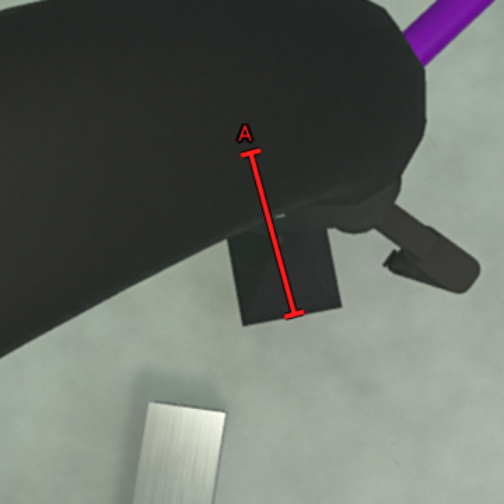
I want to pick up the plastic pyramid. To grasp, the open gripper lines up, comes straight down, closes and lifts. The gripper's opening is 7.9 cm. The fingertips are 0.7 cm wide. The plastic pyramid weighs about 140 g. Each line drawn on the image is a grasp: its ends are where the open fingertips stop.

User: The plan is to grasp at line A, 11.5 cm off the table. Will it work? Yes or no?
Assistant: Yes
